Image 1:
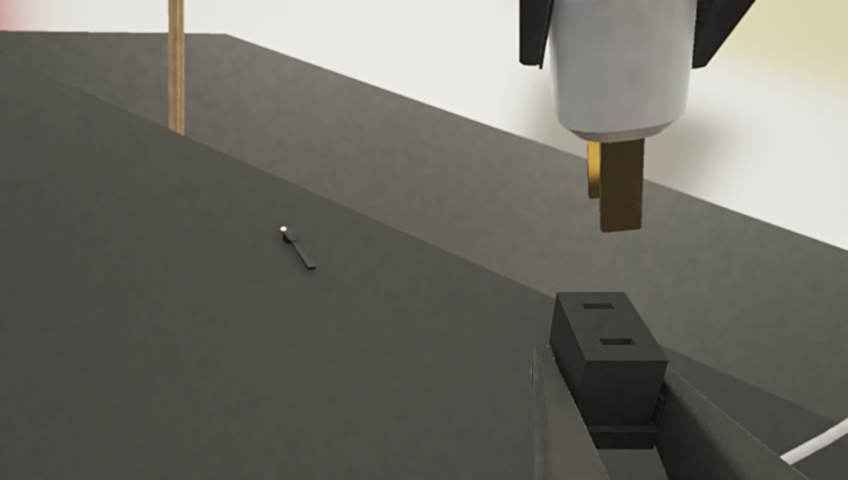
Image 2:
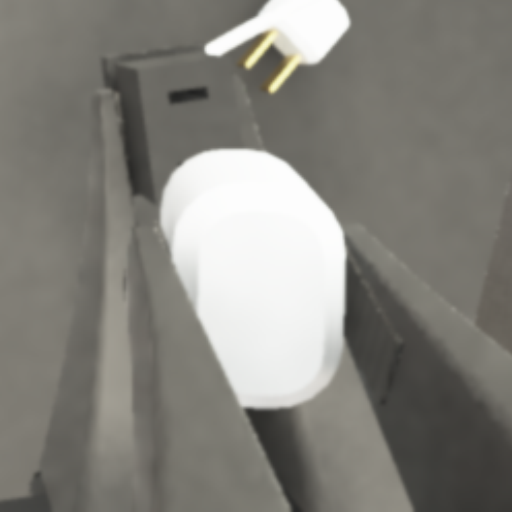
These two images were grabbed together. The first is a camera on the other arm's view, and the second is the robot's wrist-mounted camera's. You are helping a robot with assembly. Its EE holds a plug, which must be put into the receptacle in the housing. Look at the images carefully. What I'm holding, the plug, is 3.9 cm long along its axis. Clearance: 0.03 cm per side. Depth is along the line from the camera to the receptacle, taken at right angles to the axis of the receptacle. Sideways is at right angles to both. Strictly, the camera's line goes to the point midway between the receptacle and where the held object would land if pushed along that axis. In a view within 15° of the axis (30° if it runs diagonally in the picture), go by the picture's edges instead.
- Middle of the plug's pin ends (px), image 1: (612, 212)
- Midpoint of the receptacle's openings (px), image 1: (607, 323)
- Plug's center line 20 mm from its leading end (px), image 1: (613, 102)
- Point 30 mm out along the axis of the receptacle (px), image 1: (634, 196)
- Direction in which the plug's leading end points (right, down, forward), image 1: [0.19, 0.84, 0.50]
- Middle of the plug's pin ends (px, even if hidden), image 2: (214, 209)
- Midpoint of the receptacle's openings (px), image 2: (193, 131)
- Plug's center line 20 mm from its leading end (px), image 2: (234, 250)
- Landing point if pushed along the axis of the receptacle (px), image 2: (161, 176)
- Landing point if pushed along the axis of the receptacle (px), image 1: (586, 343)

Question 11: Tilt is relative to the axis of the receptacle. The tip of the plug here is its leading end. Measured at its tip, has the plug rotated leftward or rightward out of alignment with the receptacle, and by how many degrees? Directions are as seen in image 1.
Rightward, 9°

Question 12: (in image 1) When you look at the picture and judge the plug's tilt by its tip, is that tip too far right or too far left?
The tip is too far right.

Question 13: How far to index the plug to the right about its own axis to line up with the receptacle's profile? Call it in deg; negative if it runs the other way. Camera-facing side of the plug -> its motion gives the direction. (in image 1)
8

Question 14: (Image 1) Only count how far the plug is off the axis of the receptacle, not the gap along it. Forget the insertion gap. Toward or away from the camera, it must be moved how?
Away from the camera

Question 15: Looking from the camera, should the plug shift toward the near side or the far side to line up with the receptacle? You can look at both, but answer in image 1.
Far side

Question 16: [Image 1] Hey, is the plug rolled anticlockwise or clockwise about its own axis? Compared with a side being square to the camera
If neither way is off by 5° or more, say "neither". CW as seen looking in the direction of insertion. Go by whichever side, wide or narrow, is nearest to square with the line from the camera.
Anticlockwise

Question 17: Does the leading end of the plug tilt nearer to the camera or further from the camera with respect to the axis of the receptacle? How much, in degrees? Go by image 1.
7° further

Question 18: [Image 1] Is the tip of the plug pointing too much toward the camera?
No

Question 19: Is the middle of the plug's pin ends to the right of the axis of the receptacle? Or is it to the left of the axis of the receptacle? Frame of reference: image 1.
Left

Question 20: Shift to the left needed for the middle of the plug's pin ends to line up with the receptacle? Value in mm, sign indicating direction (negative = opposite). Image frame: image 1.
-3.2

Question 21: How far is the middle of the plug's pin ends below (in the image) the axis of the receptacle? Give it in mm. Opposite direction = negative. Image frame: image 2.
9.6

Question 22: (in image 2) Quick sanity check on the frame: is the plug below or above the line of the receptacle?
Below
